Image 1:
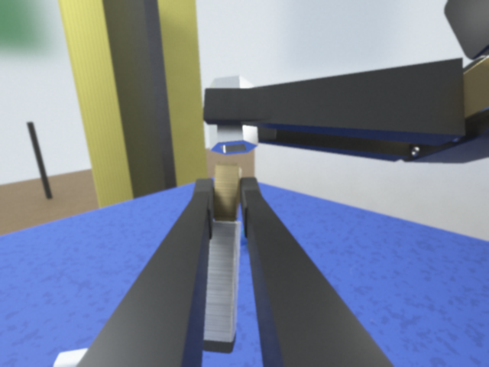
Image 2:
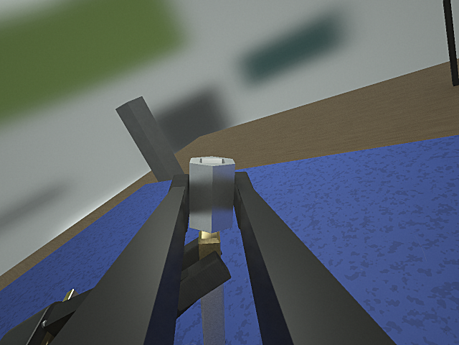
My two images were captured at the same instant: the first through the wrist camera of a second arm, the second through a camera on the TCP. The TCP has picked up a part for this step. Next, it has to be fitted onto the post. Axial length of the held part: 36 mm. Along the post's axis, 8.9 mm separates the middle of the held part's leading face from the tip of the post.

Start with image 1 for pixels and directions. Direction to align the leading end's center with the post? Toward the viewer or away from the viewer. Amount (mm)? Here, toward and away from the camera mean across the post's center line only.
Toward, 1 mm
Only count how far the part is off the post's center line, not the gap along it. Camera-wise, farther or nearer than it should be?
Farther
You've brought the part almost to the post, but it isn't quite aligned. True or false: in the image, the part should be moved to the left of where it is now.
True
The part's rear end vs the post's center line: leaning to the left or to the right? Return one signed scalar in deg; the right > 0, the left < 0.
-6.2
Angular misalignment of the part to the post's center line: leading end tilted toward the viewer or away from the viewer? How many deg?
Toward, 4.6 degrees
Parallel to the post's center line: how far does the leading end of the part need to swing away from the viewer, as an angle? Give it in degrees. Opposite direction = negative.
4.6
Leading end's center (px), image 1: (233, 148)
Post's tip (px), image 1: (228, 163)
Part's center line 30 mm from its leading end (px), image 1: (230, 97)
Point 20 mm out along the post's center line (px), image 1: (230, 127)
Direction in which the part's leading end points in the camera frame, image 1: [0.07, 0.98, -0.16]
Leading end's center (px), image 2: (210, 222)
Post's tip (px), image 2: (209, 233)
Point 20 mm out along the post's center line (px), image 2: (207, 203)
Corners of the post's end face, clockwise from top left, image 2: (200, 229), (217, 228), (218, 238), (200, 239)
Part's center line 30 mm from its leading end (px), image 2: (212, 171)
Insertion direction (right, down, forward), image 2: [0.01, 0.94, 0.35]
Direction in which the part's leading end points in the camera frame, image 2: [-0.04, 0.97, 0.23]
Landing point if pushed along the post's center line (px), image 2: (211, 235)
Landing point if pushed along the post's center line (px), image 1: (233, 164)
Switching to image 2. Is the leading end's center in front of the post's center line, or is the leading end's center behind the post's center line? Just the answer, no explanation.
In front
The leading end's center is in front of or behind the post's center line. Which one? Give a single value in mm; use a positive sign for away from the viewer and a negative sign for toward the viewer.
-2
